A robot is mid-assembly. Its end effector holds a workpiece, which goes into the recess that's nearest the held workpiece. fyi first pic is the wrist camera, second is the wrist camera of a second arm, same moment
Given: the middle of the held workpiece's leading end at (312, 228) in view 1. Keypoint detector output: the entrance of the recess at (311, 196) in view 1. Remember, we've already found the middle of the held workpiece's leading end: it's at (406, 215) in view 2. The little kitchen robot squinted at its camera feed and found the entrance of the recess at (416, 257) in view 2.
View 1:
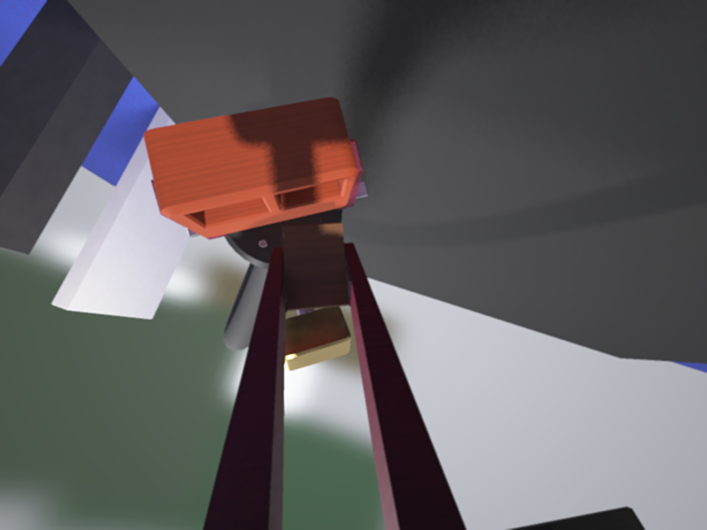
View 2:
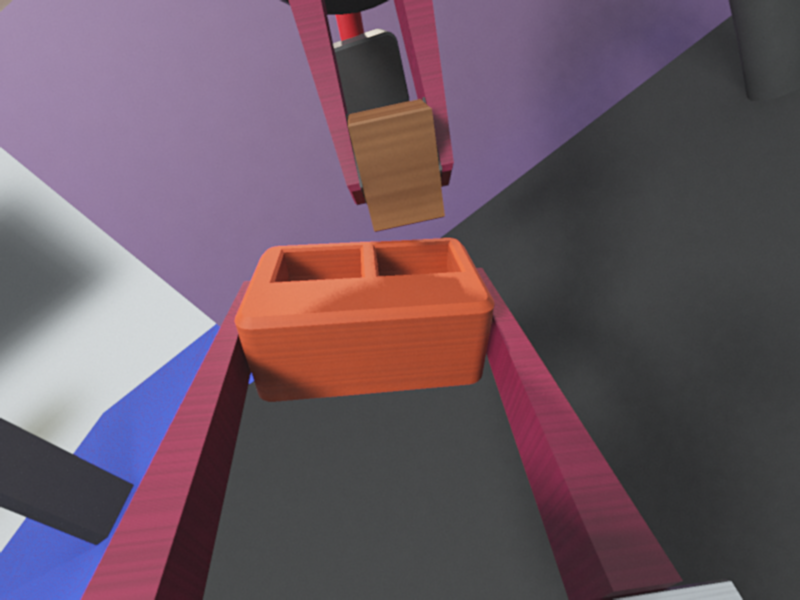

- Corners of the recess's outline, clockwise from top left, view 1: (276, 195), (345, 180), (341, 196), (282, 210)
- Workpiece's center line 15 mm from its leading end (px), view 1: (315, 267)
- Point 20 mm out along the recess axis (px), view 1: (324, 244)
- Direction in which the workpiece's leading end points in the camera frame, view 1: [-0.08, -0.99, 0.09]
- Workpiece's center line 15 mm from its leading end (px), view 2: (397, 167)
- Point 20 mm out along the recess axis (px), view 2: (417, 197)
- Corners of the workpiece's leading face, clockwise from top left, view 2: (373, 213), (434, 199), (443, 217), (376, 231)
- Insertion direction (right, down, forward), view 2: [-0.01, 0.83, 0.56]
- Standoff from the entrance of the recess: 13.3 mm
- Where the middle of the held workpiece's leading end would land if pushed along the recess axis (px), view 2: (406, 253)
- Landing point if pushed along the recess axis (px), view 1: (304, 195)

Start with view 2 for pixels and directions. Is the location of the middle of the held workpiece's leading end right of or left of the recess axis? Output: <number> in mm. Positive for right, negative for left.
-3.3

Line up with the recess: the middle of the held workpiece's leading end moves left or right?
Right

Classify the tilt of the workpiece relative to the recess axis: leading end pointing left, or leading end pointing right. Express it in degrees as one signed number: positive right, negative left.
10

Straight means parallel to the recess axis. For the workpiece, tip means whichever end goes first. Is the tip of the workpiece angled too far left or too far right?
Too far right

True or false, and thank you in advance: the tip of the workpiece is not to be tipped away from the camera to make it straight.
True

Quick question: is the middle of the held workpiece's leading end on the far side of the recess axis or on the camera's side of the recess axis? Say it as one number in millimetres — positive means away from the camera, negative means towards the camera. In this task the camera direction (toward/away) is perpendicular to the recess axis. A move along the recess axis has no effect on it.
2.7
